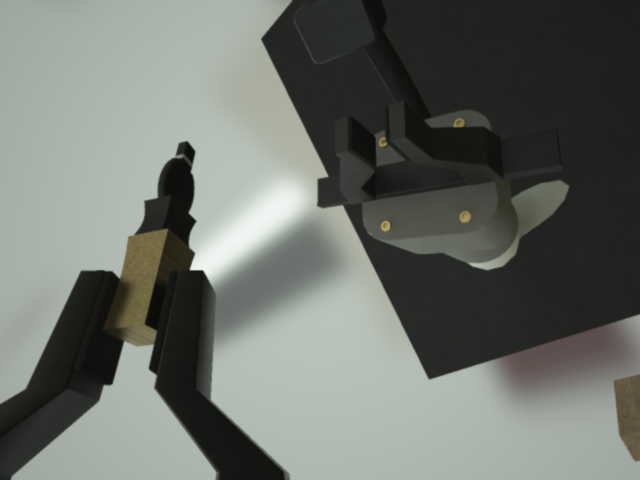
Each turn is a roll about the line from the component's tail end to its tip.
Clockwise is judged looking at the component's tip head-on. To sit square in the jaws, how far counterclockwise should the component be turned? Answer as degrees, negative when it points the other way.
17
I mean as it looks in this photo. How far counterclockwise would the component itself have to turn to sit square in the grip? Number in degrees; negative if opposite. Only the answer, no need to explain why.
-17
